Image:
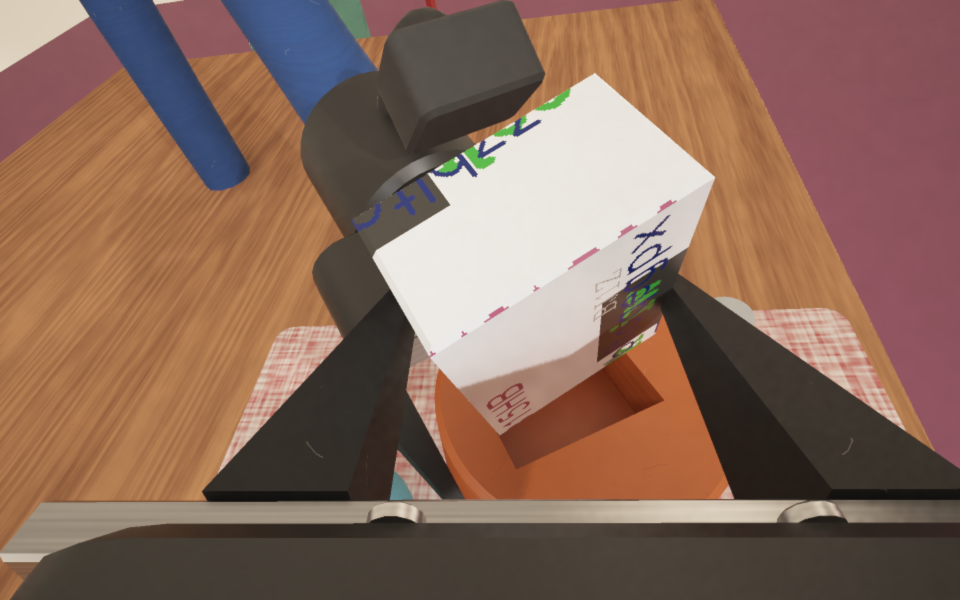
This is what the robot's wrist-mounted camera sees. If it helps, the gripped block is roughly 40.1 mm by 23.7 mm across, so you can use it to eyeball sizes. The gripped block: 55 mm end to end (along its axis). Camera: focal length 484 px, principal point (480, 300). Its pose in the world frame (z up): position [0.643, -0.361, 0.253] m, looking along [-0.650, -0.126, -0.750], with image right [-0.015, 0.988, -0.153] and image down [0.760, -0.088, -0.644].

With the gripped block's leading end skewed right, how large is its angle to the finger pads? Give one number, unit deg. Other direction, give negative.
9

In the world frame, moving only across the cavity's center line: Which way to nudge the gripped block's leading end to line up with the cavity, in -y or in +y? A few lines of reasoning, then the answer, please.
Move right ≈ 5.8 mm, along [0.19, 0.98, -0.10]
Move away from the camera ≈ 3.0 mm, along [-0.98, 0.19, -0.05]
y: 5.8 × 0.98 + 3.0 × 0.19 = 6.3 mm
=> +y

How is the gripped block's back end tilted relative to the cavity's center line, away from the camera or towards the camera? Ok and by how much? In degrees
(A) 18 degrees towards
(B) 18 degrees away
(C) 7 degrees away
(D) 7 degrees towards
A

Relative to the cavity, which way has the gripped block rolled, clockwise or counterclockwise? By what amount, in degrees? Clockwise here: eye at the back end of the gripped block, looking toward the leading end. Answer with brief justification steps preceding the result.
Across its leading end, its midline runs from (476, 388) to (617, 297)
Matched to the cavity, that would run from (473, 382) to (621, 302)
So it's rolled about 5° counterclockwise
=> Counterclockwise, 5 degrees

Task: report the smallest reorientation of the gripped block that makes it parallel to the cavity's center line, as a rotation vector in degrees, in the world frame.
[-8, -17, 2]

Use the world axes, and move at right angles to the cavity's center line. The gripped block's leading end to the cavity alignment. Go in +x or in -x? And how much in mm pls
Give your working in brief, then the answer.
Move right ≈ 5.8 mm, along [0.19, 0.98, -0.10]
Move away from the camera ≈ 3.0 mm, along [-0.98, 0.19, -0.05]
x: 5.8 × 0.19 + 3.0 × -0.98 = -1.8 mm
=> -x, 1.8 mm

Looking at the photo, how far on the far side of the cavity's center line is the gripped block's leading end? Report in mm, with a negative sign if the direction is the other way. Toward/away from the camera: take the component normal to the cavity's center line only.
-3.0

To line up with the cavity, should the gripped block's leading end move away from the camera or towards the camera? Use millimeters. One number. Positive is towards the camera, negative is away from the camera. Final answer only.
-3.0

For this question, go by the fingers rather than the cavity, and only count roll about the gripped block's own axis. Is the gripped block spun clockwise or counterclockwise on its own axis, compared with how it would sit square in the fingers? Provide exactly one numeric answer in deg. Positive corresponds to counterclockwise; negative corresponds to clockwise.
31

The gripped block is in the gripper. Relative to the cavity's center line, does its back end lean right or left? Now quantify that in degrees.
Left, 5 degrees

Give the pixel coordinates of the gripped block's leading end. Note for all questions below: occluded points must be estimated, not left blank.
(547, 342)

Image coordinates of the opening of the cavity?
(565, 391)

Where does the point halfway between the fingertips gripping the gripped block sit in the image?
(537, 281)

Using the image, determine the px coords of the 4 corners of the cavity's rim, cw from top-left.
(471, 383), (605, 328), (664, 400), (516, 469)

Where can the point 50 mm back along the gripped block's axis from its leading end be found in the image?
(524, 216)

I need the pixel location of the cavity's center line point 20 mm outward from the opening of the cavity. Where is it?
(572, 346)

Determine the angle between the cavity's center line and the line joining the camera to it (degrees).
32 degrees

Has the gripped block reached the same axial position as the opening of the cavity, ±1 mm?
No

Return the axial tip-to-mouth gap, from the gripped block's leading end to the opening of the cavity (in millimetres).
24.1 mm
